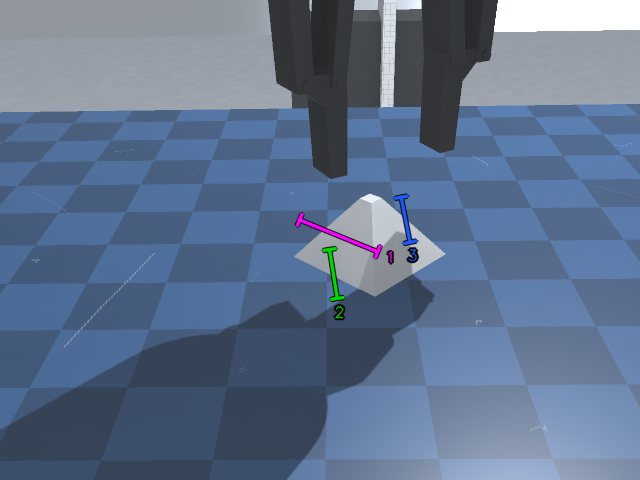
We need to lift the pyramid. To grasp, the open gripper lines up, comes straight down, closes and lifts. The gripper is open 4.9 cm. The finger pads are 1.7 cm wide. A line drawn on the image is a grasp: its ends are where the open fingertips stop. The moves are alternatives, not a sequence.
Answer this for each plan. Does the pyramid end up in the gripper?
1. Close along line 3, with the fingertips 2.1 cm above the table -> No
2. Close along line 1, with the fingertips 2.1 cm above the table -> No
